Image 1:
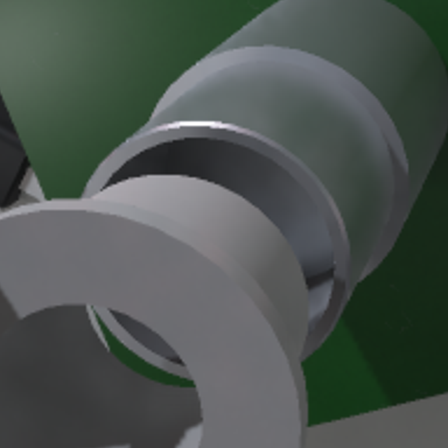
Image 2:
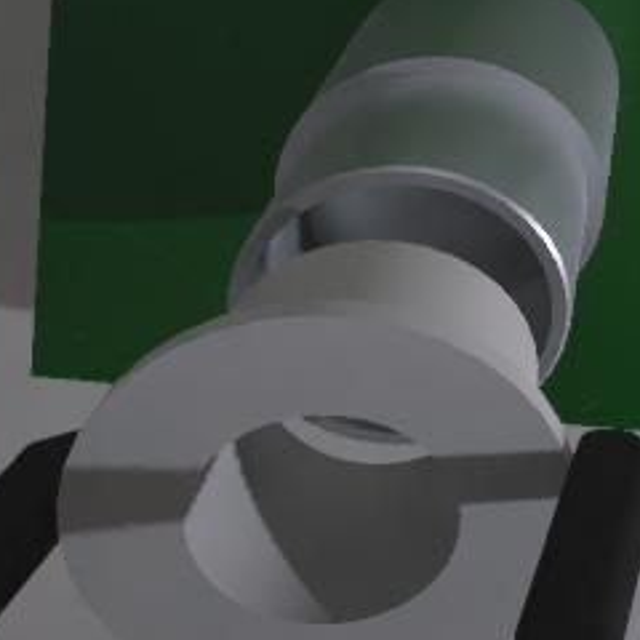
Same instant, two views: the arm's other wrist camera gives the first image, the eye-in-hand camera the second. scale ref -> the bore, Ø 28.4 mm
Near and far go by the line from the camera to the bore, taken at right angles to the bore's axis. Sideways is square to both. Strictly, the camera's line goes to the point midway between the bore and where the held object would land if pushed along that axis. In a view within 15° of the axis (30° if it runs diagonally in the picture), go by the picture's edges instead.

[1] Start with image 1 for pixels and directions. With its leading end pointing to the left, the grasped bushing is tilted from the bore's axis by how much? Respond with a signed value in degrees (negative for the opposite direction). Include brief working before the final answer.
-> Leading end at (178, 300)
10 mm back along its center line: (131, 357)
If it were straight, that would be at (131, 357)
The difference has a component of 0.1 px to the right
At about 10.61 px/mm, that's 0.1 / 10.61 = 0.0 mm
Its rear end leans asin(0.0 / 10) = 0° that way
So: 0

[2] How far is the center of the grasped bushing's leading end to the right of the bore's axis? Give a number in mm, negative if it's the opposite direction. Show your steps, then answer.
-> Leading end at (178, 300), bore at (209, 257)
Gap along the axis ≈ 8.6 mm
Pushed straight in, it lands at (211, 257)
Its miss has a component of 1.7 px to the right
Scale that way ≈ 8.96 px/mm
Offset = 1.7 / 8.96 = 0.2 mm
So: 0.2
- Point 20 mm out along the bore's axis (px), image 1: (122, 366)
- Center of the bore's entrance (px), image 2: (402, 313)
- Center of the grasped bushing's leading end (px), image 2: (380, 373)
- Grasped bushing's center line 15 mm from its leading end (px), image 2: (334, 498)
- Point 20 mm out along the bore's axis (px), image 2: (348, 463)
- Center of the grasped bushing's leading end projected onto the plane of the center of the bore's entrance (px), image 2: (401, 315)
